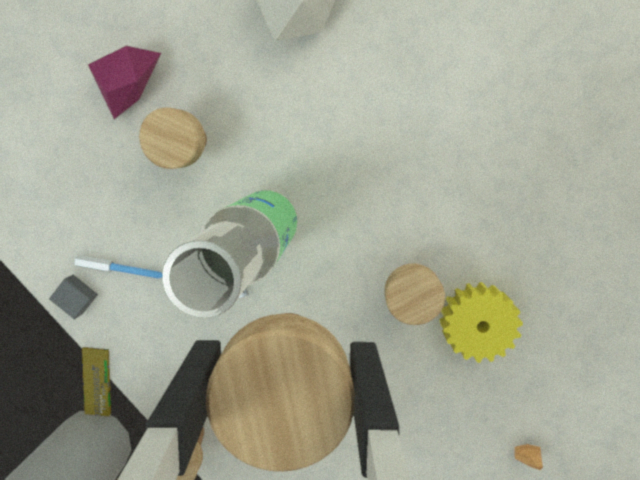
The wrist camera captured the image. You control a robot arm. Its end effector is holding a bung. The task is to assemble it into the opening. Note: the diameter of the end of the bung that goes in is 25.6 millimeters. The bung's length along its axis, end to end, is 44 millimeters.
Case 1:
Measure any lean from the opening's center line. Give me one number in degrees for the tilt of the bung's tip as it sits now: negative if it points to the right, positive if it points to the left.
+5°
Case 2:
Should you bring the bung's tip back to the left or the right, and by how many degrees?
The right, 5°
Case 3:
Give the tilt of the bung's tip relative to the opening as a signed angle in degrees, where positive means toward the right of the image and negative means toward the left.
-5°
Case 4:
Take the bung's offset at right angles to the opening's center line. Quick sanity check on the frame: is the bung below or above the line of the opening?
Below
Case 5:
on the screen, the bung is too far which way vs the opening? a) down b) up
a
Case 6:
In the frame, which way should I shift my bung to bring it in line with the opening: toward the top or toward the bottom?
top
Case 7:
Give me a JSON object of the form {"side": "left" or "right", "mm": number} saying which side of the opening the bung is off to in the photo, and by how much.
{"side": "right", "mm": 39}
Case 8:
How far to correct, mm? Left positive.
39 mm
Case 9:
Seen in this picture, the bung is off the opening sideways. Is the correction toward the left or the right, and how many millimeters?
Toward the left, 39 mm
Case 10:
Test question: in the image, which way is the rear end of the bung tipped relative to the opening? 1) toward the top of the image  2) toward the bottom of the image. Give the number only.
1
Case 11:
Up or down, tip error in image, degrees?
Down 4°
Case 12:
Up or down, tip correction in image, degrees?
Up 4°
